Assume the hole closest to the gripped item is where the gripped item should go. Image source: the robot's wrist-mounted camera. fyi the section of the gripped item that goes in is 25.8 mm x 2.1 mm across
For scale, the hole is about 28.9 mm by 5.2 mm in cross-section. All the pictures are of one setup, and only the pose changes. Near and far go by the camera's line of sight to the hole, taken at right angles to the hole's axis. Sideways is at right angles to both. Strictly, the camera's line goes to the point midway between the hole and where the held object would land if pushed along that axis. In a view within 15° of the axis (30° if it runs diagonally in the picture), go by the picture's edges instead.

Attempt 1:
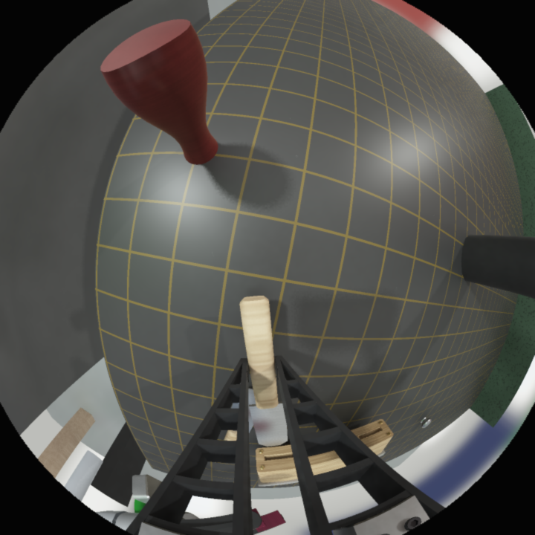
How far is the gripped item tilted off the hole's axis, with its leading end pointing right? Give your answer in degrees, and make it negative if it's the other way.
+2
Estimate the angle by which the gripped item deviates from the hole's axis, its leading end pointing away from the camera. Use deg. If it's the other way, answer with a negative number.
0
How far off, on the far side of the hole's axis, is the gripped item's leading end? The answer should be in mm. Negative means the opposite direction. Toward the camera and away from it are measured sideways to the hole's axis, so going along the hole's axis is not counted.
+0.5
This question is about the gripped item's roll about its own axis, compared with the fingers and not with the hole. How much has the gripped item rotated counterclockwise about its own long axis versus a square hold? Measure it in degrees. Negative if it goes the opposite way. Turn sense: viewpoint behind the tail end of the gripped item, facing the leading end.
0
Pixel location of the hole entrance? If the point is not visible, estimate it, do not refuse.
[278, 456]

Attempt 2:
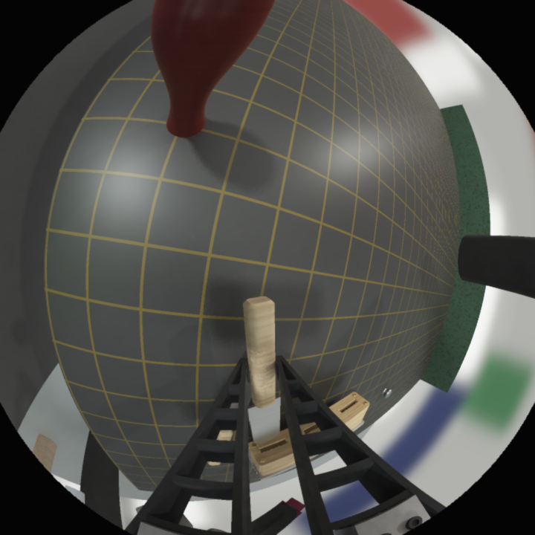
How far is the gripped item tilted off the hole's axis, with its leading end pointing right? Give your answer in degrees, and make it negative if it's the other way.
0
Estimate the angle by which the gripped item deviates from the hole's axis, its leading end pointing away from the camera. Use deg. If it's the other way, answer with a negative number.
0
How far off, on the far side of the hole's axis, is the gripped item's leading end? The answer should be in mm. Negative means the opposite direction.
-2.5
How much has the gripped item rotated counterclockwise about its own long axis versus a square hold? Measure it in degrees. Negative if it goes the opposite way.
+22
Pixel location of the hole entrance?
[273, 445]

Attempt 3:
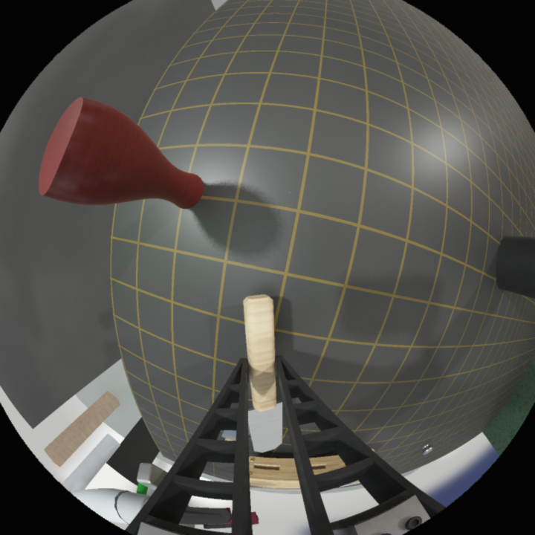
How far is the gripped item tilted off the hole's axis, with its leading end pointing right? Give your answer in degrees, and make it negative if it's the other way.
-1
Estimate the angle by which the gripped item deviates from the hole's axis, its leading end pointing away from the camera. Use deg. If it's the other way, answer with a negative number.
-5
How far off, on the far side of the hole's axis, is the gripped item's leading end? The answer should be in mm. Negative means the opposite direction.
-4.1
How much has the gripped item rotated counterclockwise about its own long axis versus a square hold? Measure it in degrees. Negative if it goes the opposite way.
+16
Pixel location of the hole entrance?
[266, 467]

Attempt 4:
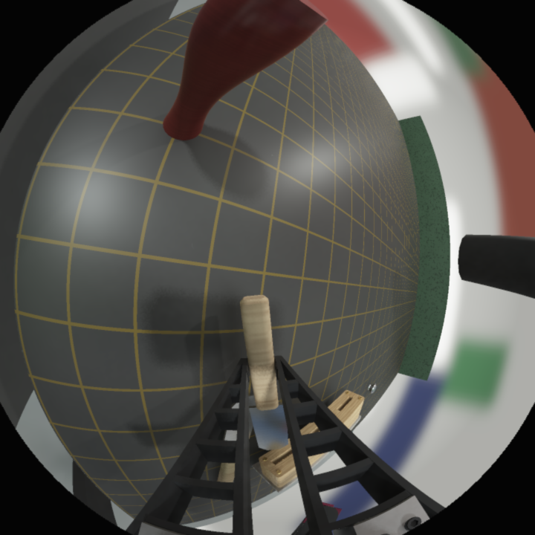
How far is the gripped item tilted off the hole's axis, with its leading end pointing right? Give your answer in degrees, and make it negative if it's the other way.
+2
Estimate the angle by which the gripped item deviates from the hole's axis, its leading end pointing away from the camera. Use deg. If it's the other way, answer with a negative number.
-2
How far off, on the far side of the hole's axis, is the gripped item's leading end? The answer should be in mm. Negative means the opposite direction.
-2.9
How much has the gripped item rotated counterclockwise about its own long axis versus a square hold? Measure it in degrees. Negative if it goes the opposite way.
0
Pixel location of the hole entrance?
[284, 455]

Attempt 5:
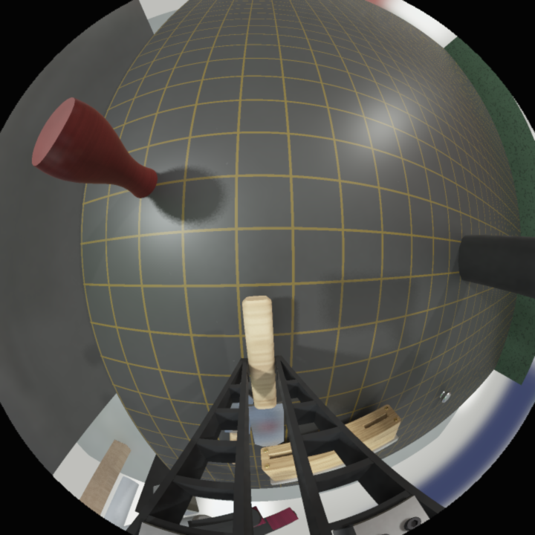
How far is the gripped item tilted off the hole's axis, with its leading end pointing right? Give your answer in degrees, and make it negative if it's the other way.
-11
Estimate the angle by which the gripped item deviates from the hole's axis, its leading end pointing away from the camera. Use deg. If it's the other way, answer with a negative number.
+5
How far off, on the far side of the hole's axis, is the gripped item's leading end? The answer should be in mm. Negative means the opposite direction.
-0.5
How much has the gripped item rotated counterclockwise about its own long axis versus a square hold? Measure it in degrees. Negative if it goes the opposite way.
+1
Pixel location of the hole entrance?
[282, 454]

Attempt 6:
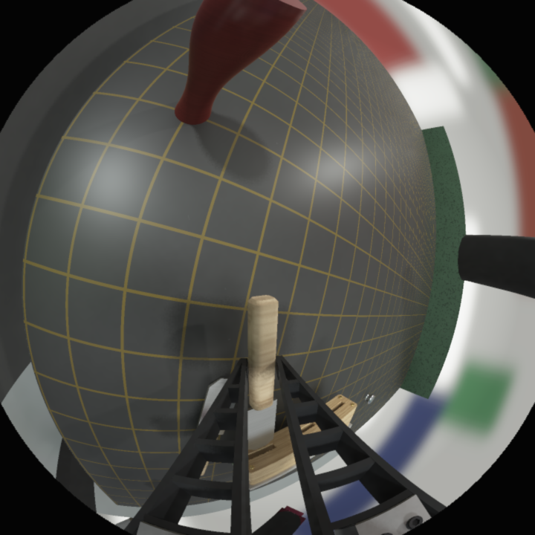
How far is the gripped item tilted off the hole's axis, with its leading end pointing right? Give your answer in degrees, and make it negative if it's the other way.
0
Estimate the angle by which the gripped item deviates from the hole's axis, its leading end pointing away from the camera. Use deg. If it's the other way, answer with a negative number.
0
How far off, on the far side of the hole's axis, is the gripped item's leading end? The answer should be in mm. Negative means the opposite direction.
+0.6
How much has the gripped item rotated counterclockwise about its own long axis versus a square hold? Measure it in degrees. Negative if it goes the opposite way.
+28
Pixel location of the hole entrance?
[261, 451]

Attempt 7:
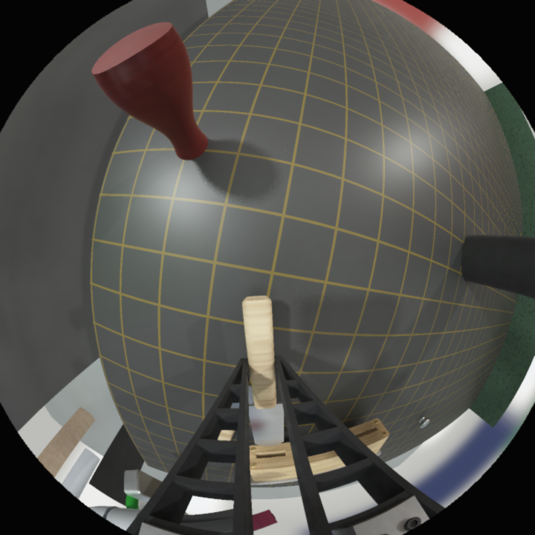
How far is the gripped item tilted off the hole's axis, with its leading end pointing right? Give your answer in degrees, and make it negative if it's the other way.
0
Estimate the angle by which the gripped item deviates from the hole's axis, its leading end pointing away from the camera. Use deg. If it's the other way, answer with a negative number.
0
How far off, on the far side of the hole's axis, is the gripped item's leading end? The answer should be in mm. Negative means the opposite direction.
0.0
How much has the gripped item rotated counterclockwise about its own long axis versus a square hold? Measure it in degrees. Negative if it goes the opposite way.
0
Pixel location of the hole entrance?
[270, 454]

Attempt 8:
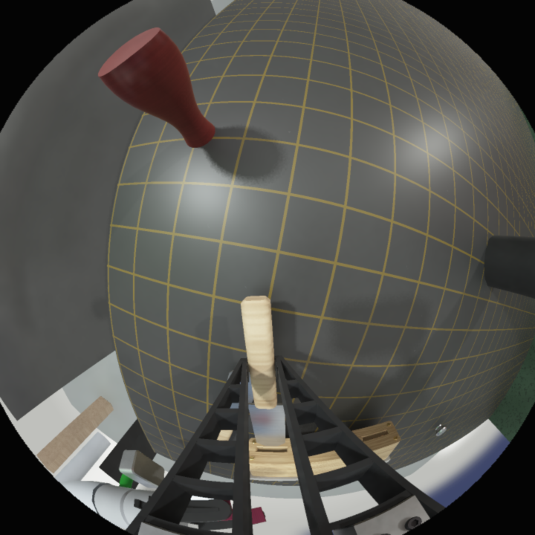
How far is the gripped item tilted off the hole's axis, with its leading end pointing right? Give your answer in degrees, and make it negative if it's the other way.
0
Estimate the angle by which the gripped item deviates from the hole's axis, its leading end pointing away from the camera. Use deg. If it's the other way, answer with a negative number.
0
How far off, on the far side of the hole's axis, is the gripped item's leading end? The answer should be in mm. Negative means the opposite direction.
0.0
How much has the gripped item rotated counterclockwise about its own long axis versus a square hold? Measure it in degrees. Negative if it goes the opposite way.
-9
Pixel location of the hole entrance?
[271, 449]
